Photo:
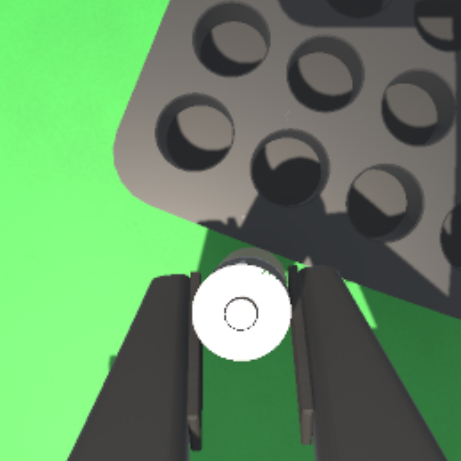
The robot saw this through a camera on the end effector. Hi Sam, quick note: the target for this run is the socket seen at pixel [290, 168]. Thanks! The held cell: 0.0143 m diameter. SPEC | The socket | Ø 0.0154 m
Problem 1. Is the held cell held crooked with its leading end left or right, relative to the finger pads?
right

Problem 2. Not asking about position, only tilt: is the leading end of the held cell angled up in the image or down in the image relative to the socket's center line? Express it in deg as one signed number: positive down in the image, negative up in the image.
0

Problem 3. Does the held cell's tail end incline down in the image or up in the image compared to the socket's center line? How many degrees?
0°

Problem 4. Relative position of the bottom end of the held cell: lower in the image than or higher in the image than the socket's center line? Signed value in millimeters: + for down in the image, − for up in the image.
23

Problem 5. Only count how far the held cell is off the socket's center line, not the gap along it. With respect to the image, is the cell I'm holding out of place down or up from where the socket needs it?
down
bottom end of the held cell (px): [250, 282]

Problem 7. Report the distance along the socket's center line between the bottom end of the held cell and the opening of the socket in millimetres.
Hard to tell when looking along the axis: about 0 to 8 mm. A look from the side would settle it.

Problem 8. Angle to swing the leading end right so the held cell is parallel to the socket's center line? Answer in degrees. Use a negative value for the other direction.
-1

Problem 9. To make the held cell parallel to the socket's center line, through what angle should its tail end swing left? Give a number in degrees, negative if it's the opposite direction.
-1
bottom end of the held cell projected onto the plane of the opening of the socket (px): [250, 282]
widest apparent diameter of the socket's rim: 76 px
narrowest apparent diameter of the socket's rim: 75 px
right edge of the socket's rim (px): [327, 167]
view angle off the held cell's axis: 5°
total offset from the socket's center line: 24 mm
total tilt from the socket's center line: 1°
